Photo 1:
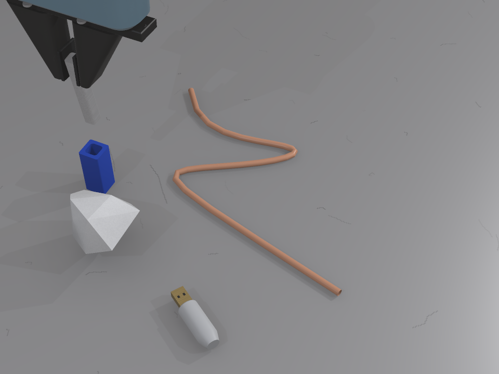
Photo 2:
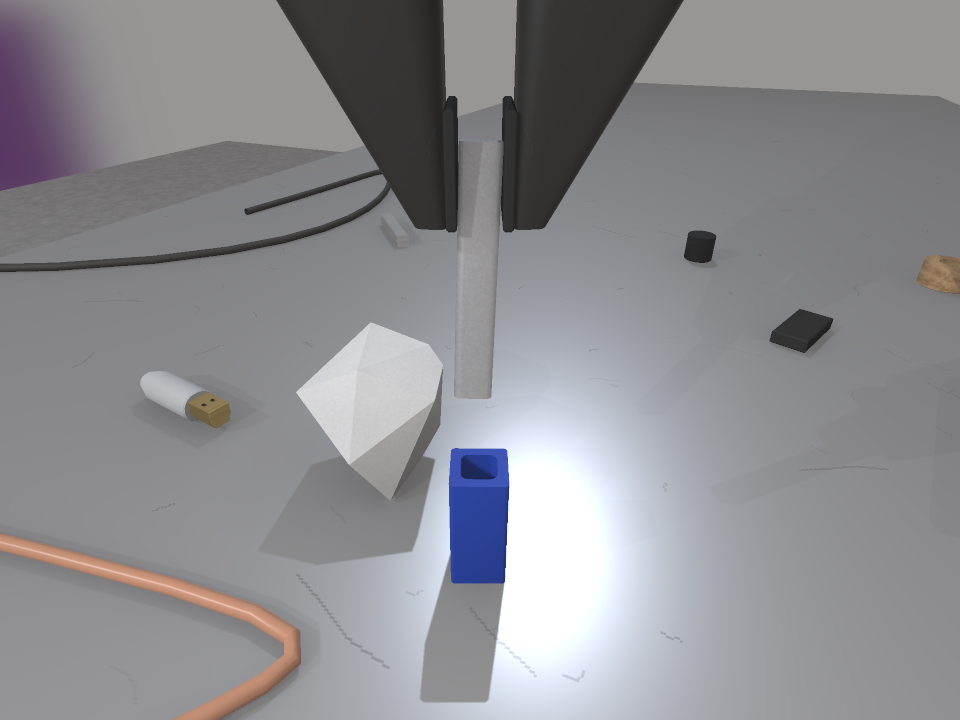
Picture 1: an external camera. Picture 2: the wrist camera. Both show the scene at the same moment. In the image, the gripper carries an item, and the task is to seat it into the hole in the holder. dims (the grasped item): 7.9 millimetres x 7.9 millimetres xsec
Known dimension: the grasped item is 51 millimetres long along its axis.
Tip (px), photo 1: (93, 119)
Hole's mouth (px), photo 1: (93, 149)
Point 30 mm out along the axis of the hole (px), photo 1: (86, 113)
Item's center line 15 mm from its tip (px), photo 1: (87, 102)
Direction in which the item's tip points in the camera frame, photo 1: [0.07, 0.61, 0.79]
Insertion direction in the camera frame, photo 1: [0.00, 0.68, 0.73]
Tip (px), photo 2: (472, 390)
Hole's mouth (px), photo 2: (479, 466)
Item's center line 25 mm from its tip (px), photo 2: (476, 277)
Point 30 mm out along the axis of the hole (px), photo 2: (480, 358)
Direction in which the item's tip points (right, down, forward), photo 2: [-0.04, 0.92, 0.40]
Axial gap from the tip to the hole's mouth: 24 mm
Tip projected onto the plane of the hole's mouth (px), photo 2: (472, 475)
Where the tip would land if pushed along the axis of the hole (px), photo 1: (98, 147)

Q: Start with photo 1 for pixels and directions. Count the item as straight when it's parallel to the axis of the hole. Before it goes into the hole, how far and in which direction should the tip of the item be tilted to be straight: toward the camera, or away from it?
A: 4° toward the camera

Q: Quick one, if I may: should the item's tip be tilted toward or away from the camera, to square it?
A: Toward

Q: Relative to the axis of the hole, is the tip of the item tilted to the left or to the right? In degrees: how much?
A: 5° right

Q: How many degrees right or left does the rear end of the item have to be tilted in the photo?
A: 5° right.

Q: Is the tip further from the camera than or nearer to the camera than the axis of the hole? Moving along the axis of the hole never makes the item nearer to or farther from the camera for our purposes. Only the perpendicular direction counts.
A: Further

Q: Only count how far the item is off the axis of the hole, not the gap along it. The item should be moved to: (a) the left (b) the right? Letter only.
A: a

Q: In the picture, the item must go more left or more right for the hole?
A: More left
